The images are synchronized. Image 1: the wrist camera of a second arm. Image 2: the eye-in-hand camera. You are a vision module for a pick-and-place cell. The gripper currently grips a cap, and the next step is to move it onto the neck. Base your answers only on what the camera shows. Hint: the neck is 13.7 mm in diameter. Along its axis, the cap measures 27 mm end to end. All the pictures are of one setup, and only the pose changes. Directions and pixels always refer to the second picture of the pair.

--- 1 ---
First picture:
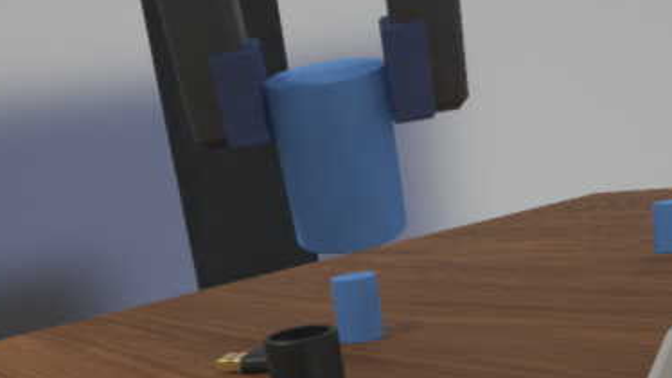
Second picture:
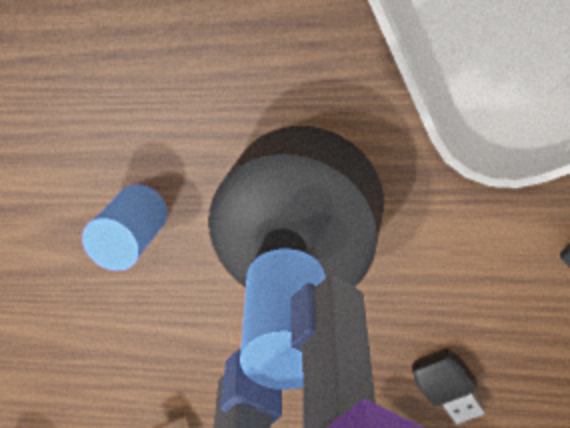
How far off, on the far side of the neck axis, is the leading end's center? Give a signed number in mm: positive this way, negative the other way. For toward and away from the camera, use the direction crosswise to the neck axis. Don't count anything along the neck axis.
-12
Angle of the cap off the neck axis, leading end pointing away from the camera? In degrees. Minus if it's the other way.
-6
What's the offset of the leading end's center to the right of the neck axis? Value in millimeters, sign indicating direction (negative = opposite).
+3
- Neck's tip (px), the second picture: [274, 273]
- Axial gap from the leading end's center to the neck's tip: 17 mm

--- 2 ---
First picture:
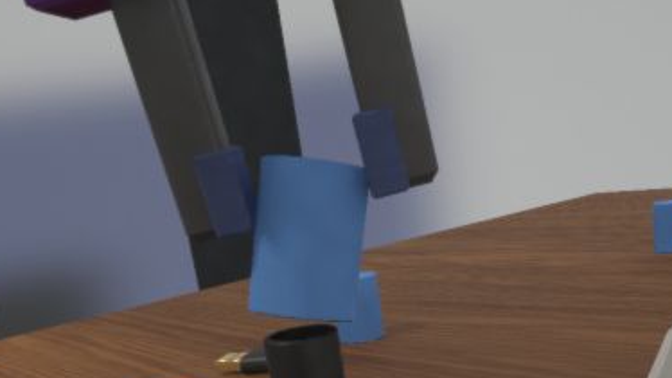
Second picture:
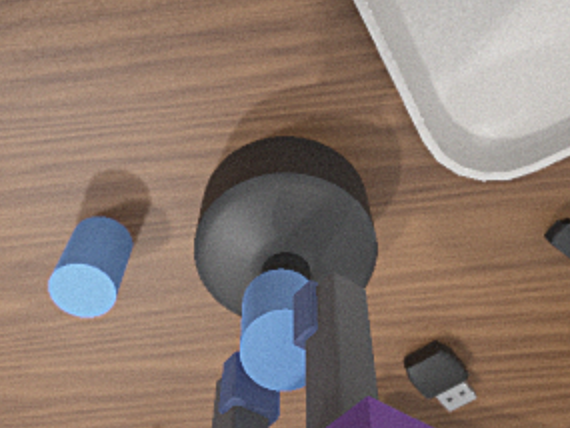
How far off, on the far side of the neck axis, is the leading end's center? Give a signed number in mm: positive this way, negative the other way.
-2
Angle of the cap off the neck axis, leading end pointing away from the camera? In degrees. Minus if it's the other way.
+16
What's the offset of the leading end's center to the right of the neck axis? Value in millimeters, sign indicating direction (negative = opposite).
-1
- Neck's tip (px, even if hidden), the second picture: [286, 303]
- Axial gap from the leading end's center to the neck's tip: 3 mm
